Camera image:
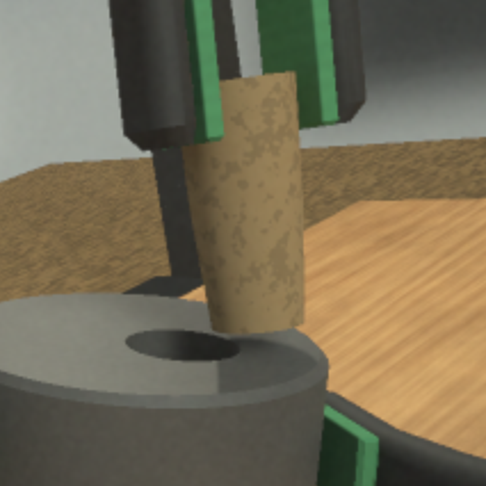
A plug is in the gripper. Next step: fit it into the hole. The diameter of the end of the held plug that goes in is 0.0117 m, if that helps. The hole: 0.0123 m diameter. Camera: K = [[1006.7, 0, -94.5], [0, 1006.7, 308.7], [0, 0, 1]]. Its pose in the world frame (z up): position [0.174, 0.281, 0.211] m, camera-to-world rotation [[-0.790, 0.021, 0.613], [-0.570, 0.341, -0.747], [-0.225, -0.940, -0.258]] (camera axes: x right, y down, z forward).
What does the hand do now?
Tilt the plug's rear end 10° right and 5° to the near side, pivoting on its leading end. Move the plug 7.8 mm left and 2.6 mm to the near side. Then guide it straight in.

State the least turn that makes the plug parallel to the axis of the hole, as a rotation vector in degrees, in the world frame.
[-1, -11, -2]

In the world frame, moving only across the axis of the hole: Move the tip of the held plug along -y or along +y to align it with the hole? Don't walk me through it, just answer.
+y

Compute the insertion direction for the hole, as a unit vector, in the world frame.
[0.18, 0.14, -0.97]
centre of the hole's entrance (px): (181, 344)
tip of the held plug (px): (257, 325)
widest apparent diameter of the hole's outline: 116 px
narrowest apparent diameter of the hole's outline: 31 px
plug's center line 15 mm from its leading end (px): (244, 189)
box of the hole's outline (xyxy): [124, 329, 240, 361]
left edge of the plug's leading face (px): (211, 329)
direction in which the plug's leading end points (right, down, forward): [0.14, 0.98, 0.12]
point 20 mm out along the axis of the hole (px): (194, 162)
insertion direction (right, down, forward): [0.00, 0.97, 0.25]
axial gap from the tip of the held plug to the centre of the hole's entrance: 2.2 mm
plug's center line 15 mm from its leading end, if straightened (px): (270, 188)
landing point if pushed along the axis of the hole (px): (255, 344)
